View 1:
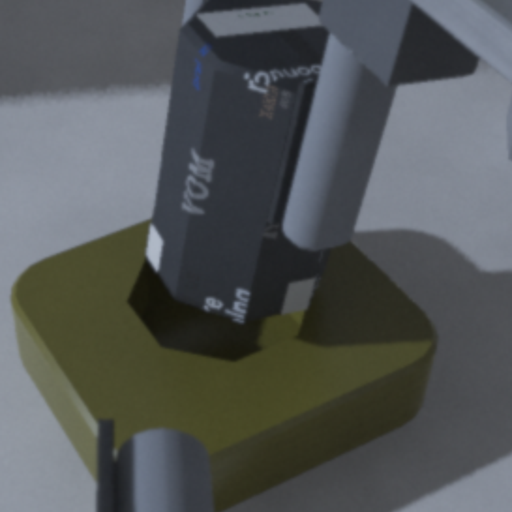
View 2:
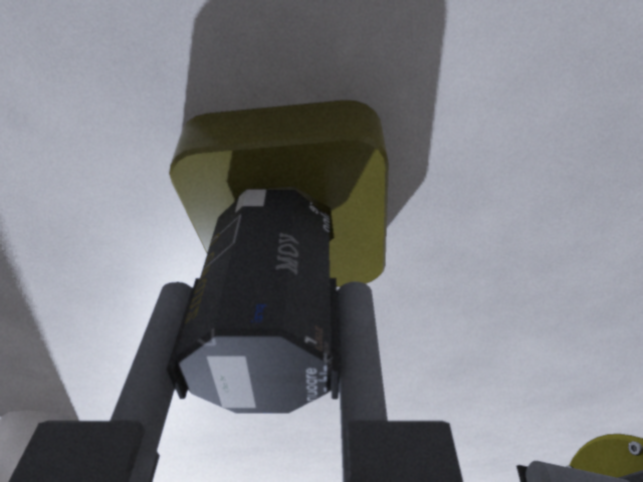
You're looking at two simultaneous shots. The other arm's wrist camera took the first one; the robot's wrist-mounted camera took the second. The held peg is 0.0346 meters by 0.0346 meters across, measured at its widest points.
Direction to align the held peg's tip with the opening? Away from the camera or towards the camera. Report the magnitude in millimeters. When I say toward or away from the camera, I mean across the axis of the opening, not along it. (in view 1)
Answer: 2.6 mm towards
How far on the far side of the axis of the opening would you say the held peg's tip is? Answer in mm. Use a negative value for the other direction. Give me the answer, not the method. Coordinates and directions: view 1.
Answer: 2.6
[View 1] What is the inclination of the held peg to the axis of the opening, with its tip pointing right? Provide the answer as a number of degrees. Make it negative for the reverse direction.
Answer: -7
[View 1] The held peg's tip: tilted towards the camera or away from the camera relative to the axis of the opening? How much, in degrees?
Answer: 5° towards
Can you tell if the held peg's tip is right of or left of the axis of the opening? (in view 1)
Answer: right
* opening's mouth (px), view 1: [219, 293]
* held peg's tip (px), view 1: [235, 266]
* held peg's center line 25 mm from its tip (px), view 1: [257, 166]
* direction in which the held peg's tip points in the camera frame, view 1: [-0.10, 0.74, 0.67]
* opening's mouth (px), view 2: [279, 227]
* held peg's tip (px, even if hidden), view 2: [275, 232]
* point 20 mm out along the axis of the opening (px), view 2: [276, 275]
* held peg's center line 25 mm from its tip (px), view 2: [267, 288]
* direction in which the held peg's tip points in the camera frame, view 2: [0.00, -0.65, 0.76]
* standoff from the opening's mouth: 5.5 mm
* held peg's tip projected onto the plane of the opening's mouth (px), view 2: [276, 219]
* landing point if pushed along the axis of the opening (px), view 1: [234, 285]
